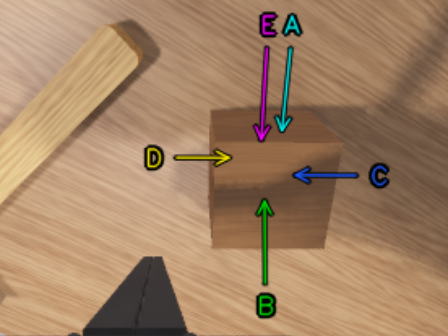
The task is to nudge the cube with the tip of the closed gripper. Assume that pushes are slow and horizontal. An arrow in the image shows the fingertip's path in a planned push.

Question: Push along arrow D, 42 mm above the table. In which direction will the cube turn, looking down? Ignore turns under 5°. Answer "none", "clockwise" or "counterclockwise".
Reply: clockwise
